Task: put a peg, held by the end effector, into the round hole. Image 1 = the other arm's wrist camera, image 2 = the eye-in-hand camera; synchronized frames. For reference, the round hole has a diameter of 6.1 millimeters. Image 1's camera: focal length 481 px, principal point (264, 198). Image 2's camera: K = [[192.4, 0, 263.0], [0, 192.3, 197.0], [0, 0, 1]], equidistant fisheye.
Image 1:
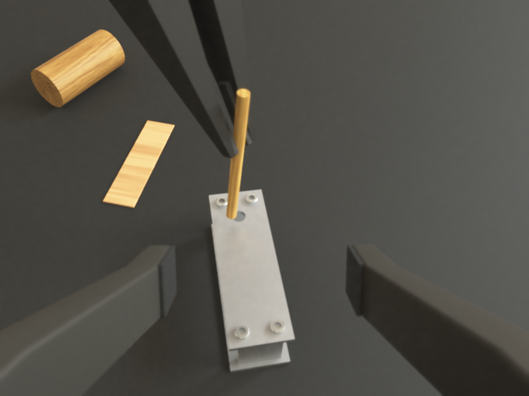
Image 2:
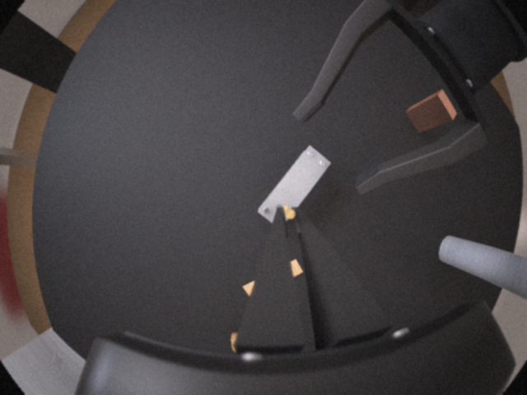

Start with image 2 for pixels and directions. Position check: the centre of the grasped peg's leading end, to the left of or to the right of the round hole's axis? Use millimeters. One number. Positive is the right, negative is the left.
5
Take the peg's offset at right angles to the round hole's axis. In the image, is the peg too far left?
No
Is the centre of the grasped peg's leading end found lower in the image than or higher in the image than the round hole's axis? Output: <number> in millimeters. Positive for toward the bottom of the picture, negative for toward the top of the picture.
0
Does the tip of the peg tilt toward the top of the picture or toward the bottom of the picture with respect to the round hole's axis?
Down
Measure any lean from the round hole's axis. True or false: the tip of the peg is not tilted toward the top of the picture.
True
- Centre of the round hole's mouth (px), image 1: (238, 216)
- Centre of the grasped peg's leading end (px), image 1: (231, 215)
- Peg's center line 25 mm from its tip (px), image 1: (235, 175)
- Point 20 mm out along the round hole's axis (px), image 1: (238, 187)
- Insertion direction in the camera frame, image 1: [-0.03, 0.63, 0.77]
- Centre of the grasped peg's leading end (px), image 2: (285, 208)
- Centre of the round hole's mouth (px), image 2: (279, 207)
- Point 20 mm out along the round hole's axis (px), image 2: (281, 210)
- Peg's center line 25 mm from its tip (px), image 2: (286, 209)
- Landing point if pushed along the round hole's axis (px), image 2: (284, 207)
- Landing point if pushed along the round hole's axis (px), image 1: (231, 222)
